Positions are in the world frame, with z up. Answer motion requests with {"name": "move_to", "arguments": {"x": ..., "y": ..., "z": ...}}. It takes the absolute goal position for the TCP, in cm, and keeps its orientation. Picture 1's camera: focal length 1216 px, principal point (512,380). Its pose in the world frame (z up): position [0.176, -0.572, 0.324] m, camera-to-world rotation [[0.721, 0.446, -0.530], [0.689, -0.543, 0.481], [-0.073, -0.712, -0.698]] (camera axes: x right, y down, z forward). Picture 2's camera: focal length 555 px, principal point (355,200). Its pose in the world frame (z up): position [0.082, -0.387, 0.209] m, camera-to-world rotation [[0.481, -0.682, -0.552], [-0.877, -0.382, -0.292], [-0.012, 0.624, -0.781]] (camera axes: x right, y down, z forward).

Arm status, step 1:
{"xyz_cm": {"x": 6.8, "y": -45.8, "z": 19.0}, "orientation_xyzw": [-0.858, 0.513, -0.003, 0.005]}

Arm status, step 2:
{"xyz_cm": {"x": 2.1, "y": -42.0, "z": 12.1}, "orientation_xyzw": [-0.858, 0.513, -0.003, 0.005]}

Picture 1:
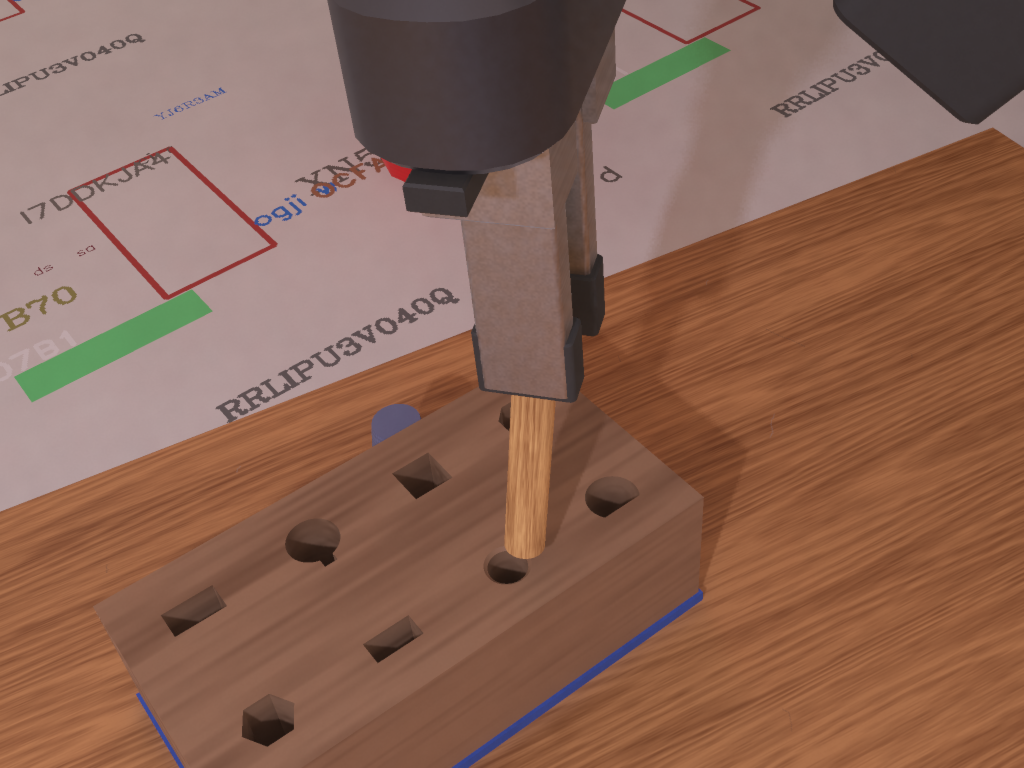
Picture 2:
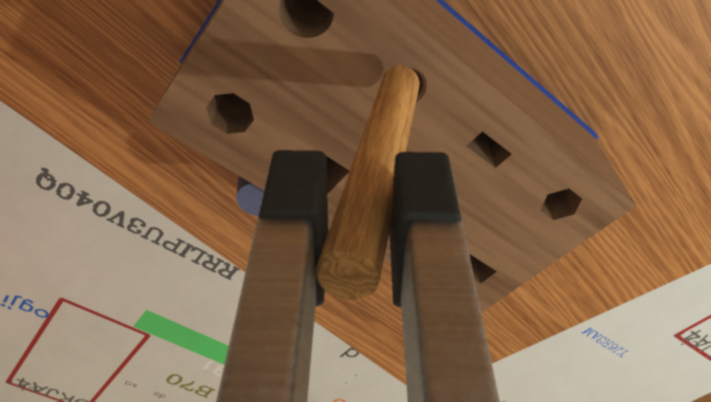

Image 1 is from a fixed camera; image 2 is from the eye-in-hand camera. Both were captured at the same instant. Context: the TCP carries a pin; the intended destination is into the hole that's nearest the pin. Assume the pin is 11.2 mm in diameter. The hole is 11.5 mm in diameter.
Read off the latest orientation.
[-0.858, 0.513, -0.003, 0.005]

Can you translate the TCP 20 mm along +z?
{"name": "move_to", "arguments": {"x": 2.1, "y": -42.0, "z": 14.1}}
